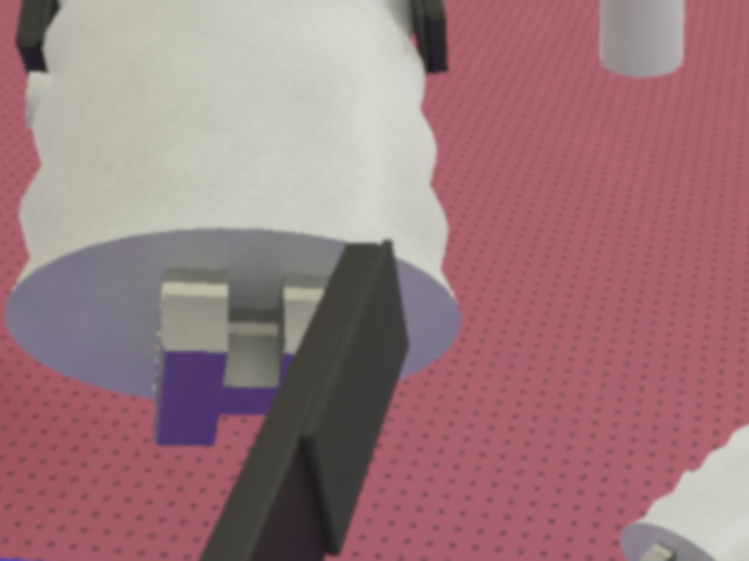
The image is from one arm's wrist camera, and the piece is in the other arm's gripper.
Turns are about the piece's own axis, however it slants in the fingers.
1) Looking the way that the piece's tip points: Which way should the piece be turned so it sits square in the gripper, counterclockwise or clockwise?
Clockwise
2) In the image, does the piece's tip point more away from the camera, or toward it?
Toward
